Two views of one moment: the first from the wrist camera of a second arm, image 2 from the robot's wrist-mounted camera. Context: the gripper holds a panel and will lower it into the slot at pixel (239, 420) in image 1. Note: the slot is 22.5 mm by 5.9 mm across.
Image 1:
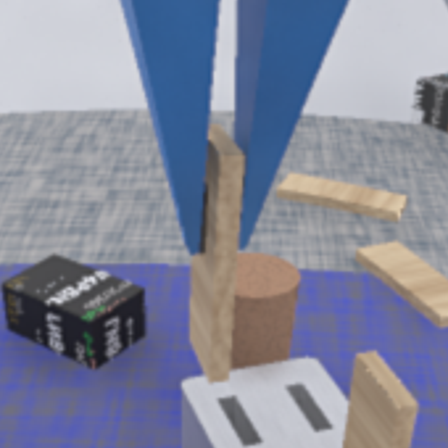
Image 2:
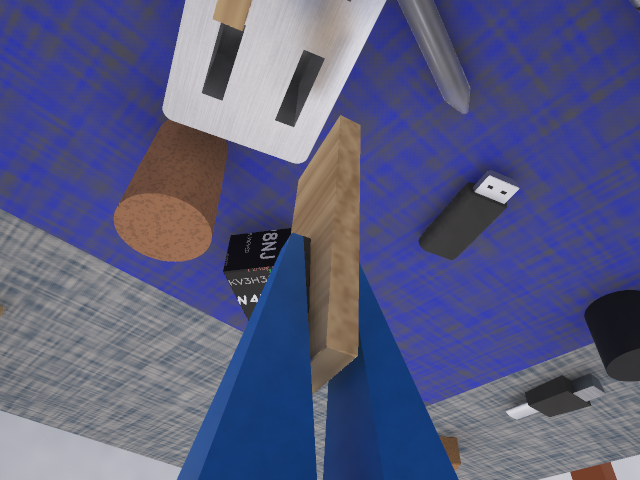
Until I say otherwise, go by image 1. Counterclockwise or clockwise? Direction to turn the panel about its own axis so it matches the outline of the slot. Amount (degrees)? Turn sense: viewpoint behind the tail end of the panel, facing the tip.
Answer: 5 degrees counterclockwise
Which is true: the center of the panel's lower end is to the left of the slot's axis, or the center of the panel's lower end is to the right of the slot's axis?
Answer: Left
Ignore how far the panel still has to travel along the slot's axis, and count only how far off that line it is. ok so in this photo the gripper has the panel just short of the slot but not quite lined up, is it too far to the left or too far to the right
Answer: too far to the left
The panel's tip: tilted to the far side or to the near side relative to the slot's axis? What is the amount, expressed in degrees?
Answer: 1 degree to the near side
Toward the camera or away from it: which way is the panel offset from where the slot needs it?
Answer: Toward
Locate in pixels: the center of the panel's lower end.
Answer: (208, 359)
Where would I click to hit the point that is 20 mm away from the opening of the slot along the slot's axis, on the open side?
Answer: (242, 361)
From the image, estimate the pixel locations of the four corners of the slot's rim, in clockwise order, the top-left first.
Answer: (216, 399), (235, 395), (263, 442), (243, 447)
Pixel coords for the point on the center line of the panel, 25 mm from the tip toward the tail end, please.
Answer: (212, 274)
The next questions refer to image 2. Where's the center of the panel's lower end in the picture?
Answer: (327, 153)
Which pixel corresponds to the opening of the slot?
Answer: (298, 90)
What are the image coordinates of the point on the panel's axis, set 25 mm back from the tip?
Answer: (321, 225)
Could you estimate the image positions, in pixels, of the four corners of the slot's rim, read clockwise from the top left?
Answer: (303, 49), (325, 58), (294, 127), (274, 120)
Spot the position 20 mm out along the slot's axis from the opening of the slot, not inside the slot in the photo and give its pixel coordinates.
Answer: (293, 133)
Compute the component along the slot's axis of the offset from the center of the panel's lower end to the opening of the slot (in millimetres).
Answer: 22.4
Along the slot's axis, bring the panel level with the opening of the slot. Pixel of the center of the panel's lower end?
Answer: (329, 104)
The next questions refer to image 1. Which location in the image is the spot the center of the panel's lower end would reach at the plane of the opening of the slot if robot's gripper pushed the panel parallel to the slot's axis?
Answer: (207, 425)
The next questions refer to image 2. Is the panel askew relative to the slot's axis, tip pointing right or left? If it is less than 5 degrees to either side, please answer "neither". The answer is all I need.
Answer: neither
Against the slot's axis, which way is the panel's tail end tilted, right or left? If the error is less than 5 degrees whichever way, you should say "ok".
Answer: ok
